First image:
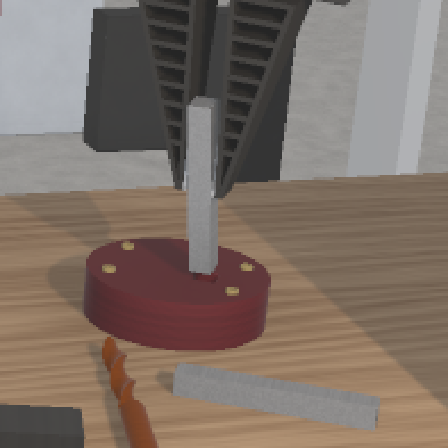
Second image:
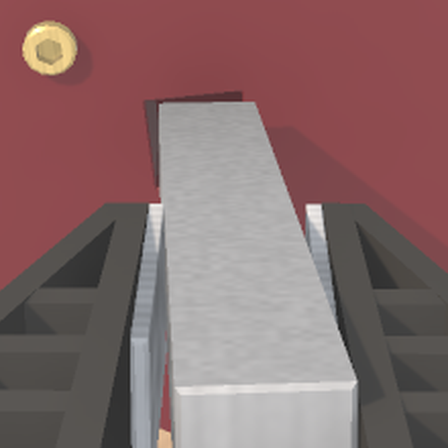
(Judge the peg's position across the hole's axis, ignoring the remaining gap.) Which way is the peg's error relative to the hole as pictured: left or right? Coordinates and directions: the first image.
Left

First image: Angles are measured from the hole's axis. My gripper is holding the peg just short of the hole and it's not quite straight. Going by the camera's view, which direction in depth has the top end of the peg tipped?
Toward the camera

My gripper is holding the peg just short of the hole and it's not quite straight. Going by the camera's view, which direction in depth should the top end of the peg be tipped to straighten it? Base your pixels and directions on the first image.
Away from the camera

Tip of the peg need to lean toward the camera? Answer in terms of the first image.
Yes

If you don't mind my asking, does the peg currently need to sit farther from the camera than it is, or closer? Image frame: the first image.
farther

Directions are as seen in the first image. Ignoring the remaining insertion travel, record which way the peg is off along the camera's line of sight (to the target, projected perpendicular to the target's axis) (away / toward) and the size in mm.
Toward, 1 mm

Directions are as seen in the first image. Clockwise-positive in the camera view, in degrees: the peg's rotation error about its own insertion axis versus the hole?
6°

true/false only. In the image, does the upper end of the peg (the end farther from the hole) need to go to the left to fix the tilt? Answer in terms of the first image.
false

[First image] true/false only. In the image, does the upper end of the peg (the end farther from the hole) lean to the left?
true

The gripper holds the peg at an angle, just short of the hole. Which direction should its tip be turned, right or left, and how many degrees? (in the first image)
Left, 5 degrees
